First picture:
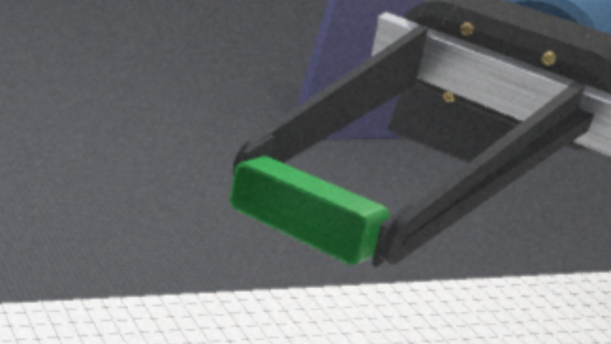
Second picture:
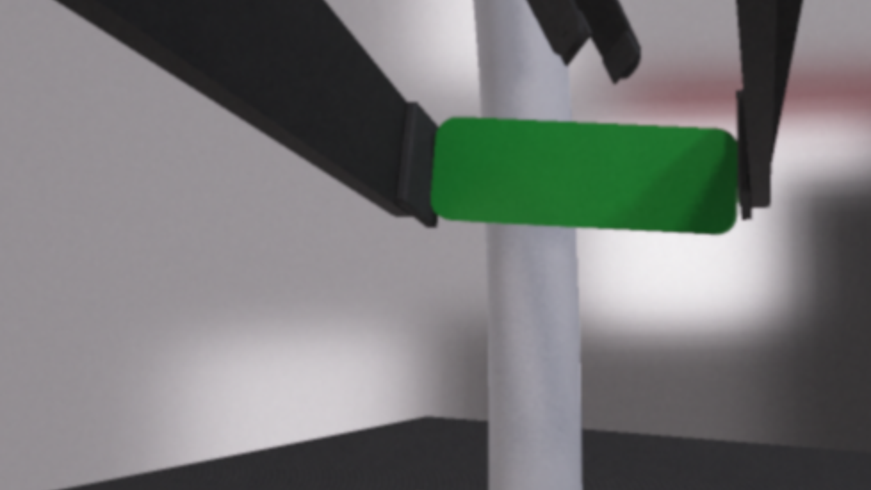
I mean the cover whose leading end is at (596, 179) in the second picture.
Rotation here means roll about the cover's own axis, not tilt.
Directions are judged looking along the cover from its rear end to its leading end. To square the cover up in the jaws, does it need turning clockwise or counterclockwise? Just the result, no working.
counterclockwise
